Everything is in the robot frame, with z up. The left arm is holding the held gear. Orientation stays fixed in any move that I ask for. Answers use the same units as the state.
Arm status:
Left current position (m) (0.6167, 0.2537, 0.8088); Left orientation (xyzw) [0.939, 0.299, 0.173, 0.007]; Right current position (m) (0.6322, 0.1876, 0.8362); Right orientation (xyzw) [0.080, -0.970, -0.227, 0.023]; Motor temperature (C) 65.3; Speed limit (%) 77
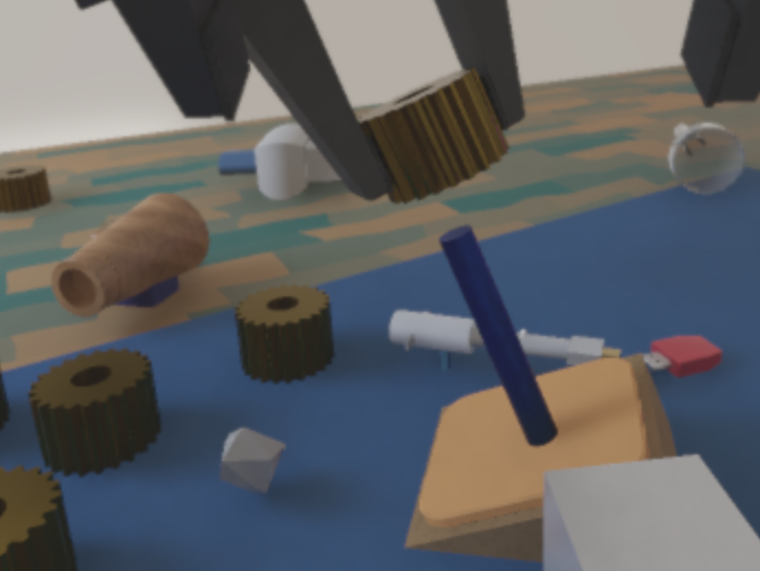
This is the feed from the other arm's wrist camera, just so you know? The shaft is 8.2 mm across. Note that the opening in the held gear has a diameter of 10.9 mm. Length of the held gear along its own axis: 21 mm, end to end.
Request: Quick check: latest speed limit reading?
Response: 77%
